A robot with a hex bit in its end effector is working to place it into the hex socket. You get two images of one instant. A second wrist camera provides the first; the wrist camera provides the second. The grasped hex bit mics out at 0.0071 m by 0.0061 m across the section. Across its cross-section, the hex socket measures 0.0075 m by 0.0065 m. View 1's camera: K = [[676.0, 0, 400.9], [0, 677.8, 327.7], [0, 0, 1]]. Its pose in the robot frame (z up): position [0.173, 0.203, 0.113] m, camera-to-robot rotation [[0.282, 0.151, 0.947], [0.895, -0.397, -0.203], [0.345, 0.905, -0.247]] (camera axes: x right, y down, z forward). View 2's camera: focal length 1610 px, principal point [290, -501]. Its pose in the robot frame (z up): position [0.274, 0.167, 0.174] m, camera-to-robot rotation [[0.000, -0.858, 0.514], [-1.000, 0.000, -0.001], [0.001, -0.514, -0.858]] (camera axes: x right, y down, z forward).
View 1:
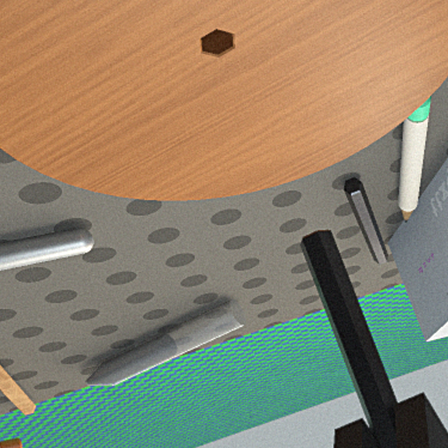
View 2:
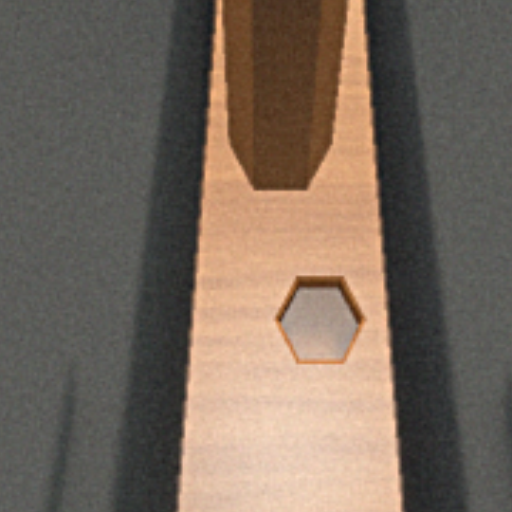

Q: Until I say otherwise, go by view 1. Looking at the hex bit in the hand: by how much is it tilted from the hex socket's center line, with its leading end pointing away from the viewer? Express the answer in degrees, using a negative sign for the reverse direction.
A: -7.2

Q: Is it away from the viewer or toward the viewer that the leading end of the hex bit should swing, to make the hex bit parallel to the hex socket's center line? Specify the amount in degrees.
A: away, 7.2°

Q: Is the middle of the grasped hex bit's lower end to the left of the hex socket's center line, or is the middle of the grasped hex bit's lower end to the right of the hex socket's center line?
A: right

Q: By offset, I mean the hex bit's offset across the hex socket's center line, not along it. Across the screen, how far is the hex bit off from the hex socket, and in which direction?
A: 6 mm to the right

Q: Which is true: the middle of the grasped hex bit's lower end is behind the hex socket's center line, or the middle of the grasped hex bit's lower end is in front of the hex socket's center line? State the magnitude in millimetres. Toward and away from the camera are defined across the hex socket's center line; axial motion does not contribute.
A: behind, 6 mm

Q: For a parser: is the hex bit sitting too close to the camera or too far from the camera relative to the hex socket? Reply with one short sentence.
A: It is too far from the camera.

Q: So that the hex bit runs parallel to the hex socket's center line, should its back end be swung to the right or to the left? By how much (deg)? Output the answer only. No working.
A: left, 1.5°

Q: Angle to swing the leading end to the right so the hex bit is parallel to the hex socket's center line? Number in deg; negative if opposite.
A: 1.5
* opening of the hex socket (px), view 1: [217, 43]
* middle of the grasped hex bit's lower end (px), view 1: [314, 235]
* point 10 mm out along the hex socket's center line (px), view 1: [231, 83]
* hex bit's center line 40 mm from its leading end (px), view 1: [387, 425]
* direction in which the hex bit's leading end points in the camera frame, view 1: [-0.37, -0.92, 0.12]
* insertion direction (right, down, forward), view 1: [-0.34, -0.91, 0.25]
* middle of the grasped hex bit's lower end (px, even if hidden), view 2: [280, 145]
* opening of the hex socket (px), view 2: [320, 319]
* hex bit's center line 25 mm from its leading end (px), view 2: [284, 11]
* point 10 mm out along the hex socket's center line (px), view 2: [322, 310]
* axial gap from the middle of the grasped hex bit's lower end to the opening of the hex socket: 44 mm
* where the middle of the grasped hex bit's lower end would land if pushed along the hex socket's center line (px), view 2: [282, 227]
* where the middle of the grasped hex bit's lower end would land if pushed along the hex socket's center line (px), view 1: [250, 55]

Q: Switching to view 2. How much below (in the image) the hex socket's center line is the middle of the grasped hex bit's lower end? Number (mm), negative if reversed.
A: -8
